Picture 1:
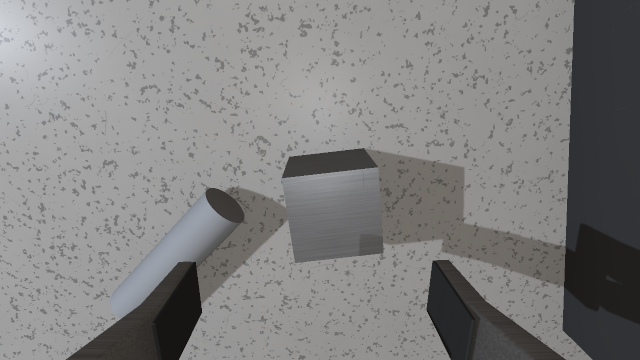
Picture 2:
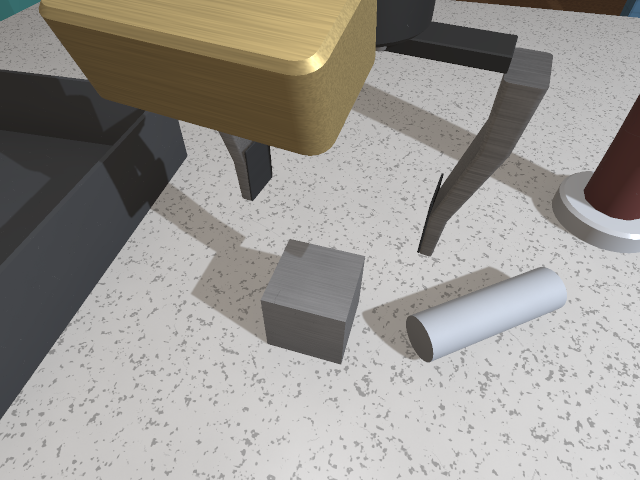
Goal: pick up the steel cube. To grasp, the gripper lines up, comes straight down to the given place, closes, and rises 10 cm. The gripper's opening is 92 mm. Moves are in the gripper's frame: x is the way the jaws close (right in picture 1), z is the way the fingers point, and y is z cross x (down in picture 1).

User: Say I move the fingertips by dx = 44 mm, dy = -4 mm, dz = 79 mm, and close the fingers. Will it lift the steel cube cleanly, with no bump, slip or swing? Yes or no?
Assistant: No

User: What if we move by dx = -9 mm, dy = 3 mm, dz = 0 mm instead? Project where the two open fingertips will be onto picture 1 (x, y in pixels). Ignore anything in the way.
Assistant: (177, 293) and (405, 291)

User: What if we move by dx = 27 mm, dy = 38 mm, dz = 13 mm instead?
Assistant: (275, 339) and (468, 337)
